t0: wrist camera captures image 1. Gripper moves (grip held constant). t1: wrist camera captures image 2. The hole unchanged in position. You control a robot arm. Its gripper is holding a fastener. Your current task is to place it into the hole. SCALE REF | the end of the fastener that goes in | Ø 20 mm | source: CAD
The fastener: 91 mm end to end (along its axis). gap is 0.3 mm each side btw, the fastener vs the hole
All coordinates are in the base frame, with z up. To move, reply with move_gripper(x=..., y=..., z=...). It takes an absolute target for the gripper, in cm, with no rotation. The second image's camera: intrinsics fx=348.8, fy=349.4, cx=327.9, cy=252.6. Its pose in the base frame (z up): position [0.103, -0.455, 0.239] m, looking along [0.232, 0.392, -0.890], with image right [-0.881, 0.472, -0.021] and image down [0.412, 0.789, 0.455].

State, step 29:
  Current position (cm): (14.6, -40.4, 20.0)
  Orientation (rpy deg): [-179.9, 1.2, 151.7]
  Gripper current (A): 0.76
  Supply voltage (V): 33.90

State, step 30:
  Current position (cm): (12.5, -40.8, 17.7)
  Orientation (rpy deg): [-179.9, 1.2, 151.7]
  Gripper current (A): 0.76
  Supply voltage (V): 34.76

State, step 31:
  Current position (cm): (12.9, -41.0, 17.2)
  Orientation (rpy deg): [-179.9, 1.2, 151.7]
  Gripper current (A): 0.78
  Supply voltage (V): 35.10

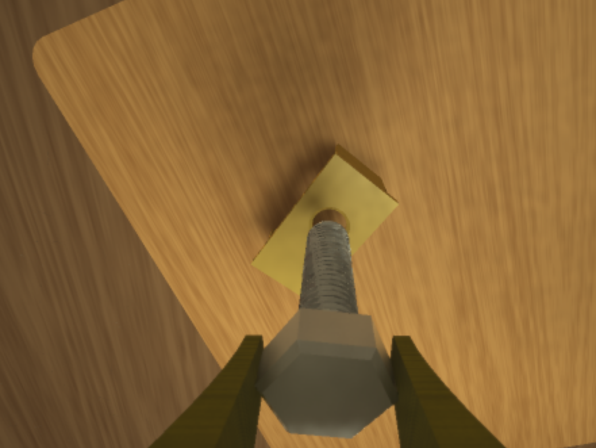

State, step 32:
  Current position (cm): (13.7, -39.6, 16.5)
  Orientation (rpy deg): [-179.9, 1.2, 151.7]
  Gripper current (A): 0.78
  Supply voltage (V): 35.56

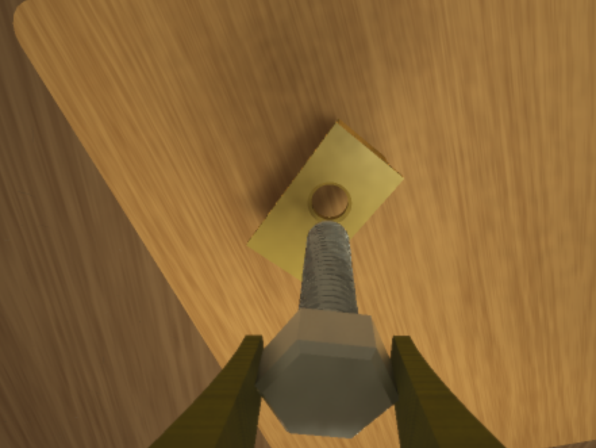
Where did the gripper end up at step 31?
(12.9, -41.0, 17.2)
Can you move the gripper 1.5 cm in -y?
move_gripper(x=13.7, y=-41.1, z=16.5)
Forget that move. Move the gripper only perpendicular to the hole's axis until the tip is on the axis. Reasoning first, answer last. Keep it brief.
Now at (13.7, -39.6, 16.5)
Move by (-0.2, -0.4, 0.0)
x: 13.7 - 0.2 = 13.5
y: -39.6 - 0.4 = -40.0
z: 16.5 + 0.0 = 16.5
Answer: move_gripper(x=13.5, y=-40.0, z=16.5)
